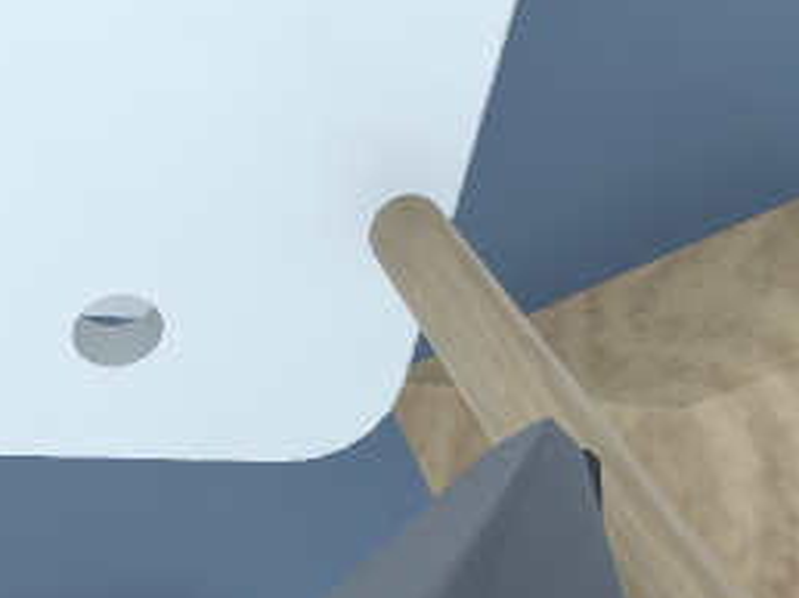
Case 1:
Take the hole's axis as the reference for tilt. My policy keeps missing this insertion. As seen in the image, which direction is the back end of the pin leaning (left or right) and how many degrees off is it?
Right, 6 degrees
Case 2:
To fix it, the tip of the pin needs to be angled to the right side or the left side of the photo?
It needs to be angled to the right side.
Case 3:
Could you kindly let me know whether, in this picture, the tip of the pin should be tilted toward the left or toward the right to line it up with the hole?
The tip should be tilted toward the right.
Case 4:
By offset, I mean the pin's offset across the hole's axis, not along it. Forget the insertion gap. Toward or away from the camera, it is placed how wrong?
Too much toward the camera
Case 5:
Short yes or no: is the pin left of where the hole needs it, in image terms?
No
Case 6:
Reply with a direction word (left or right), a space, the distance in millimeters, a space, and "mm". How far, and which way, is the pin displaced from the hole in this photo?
right 21.3 mm
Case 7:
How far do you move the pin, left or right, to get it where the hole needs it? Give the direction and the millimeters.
21.3 mm left
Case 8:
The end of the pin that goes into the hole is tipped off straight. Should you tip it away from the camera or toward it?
toward
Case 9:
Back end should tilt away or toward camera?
away
